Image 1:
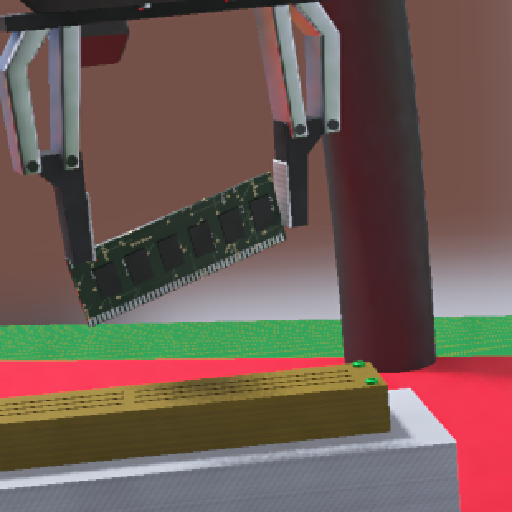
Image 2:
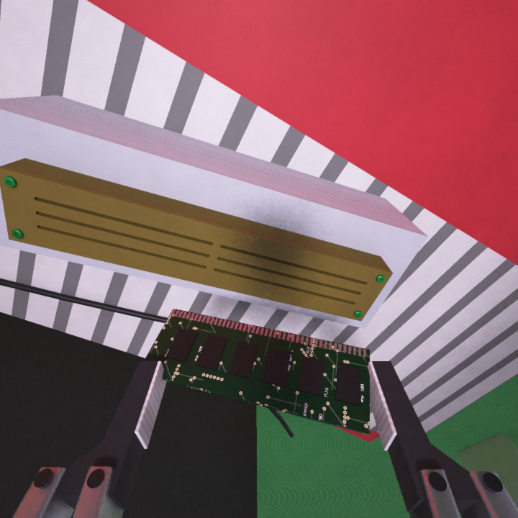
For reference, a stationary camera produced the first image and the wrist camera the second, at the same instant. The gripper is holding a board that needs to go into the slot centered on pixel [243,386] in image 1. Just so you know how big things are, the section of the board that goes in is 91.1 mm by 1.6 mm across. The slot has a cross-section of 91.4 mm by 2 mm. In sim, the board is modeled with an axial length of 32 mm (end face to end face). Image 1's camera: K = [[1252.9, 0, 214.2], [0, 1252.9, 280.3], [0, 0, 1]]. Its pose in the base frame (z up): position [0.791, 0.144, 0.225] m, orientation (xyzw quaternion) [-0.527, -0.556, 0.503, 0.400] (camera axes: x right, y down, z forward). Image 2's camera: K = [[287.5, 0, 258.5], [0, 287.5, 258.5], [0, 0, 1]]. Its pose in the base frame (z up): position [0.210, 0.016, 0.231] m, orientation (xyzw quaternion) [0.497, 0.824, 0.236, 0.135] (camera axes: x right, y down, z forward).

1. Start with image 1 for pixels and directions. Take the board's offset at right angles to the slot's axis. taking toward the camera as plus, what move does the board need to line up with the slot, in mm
-2 mm
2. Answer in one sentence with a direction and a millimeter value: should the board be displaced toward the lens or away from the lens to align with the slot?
It should be displaced 2 mm away from the lens.
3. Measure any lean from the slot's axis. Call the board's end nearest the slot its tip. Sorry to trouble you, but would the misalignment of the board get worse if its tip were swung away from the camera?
Yes
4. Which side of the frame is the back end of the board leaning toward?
Left
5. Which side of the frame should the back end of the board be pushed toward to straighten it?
Right
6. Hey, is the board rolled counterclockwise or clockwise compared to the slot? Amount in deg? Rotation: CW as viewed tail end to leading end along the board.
18 degrees counterclockwise
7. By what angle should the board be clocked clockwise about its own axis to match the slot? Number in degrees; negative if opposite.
18
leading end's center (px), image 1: (189, 282)
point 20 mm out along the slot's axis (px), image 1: (239, 339)
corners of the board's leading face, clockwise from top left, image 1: (93, 324), (280, 240), (282, 242), (95, 326)
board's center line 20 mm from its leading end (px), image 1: (177, 240)
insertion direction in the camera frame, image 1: [0.08, 0.98, 0.17]
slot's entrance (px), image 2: (292, 276)
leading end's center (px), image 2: (264, 328)
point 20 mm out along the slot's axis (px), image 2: (296, 298)
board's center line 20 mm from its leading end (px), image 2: (252, 370)
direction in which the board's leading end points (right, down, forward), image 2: [0.26, -0.70, 0.67]
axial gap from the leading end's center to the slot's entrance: 46 mm
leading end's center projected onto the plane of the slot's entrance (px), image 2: (262, 271)
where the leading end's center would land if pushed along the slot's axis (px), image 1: (199, 391)
